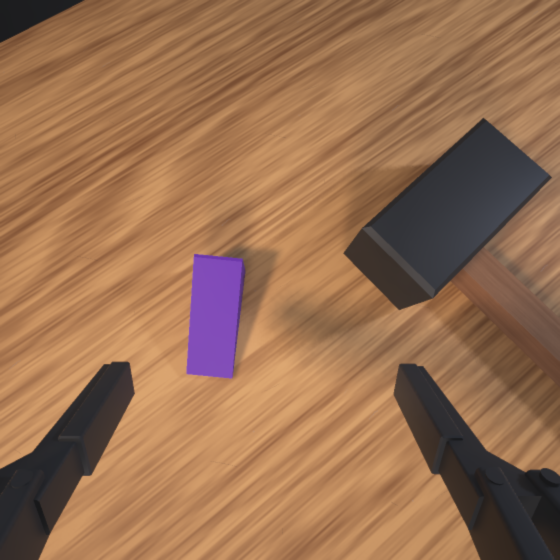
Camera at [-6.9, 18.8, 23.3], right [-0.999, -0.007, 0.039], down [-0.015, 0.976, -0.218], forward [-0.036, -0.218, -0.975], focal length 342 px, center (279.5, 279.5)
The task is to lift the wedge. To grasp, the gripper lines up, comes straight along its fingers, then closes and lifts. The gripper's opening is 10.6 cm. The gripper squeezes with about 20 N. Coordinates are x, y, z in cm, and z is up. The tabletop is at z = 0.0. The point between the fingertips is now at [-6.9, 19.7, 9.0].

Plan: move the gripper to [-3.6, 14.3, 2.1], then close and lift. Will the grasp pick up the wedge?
Yes
